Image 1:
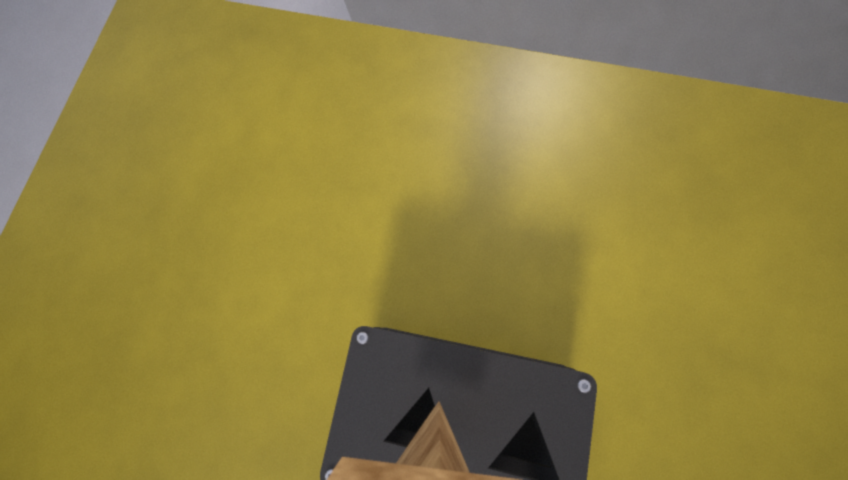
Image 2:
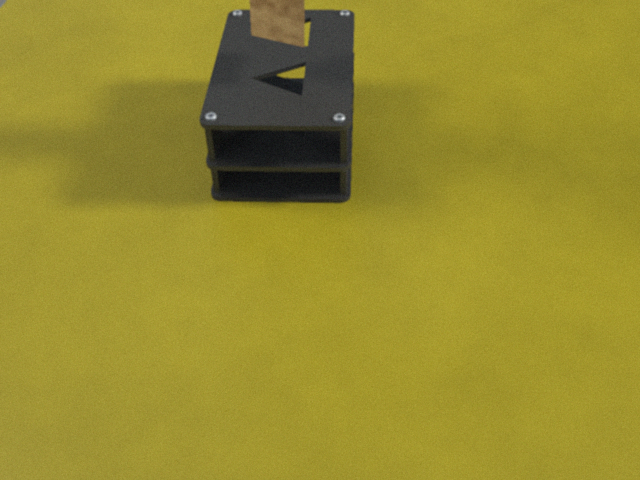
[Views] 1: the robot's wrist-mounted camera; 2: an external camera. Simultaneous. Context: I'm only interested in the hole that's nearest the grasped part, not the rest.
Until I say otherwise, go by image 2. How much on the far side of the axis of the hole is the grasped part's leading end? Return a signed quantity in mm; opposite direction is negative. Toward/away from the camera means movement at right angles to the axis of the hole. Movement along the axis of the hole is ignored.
8.0
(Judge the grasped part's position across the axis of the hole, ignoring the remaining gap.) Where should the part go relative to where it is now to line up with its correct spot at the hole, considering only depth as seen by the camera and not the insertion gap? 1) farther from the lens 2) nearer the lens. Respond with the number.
2
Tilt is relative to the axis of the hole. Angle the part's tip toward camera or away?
away
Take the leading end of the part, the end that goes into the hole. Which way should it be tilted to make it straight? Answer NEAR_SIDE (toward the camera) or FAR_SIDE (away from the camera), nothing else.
FAR_SIDE
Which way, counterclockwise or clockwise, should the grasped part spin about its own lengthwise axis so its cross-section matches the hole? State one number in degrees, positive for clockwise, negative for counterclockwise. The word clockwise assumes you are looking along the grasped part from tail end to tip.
5.2
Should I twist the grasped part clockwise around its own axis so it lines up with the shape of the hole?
Yes
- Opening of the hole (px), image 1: [420, 428]
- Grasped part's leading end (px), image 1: [434, 447]
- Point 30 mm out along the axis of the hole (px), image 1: [410, 448]
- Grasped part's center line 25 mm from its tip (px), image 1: [434, 472]
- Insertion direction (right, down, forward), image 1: [0.12, 0.21, 0.97]
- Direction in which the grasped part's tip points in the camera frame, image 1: [0.03, 0.17, 0.98]
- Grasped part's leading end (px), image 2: [286, 34]
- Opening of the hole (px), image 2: [286, 78]
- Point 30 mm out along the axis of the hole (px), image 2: [282, 23]
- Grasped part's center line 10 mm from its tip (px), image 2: [285, 14]
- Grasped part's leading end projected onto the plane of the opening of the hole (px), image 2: [288, 69]
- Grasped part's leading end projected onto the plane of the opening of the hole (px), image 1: [438, 434]
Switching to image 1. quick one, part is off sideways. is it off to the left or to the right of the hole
to the right
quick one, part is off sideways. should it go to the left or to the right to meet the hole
to the left
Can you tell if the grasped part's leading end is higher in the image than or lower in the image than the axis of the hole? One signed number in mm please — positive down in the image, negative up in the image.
2.2
